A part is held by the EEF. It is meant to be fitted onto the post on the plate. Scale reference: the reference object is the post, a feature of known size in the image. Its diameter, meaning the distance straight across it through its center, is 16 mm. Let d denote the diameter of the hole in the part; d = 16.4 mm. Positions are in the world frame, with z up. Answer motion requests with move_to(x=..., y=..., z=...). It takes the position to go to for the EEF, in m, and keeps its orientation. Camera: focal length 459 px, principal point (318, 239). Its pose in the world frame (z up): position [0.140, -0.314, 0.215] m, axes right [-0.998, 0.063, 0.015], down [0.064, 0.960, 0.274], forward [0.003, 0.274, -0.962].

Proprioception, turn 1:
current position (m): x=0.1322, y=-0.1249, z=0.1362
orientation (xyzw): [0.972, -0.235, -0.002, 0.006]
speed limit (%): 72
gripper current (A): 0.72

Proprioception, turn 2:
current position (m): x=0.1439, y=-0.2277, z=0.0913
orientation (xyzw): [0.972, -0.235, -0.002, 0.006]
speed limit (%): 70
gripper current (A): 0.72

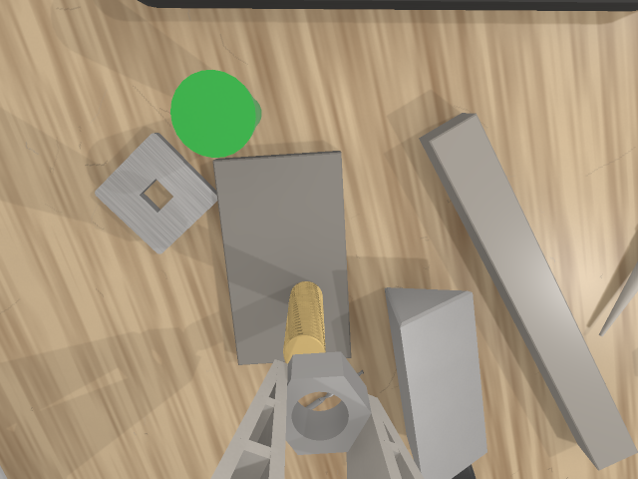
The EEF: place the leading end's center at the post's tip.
move_to(x=0.1492, y=-0.2265, z=0.0677)
